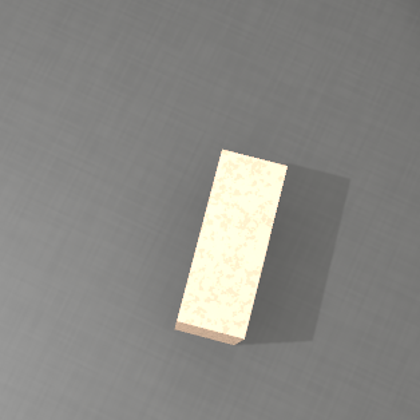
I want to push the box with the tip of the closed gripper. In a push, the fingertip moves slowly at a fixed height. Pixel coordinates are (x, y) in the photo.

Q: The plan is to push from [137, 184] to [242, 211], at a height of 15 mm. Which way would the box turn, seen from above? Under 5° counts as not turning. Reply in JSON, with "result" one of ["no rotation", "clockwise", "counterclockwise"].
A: {"result": "clockwise"}

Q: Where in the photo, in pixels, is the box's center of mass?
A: [228, 251]
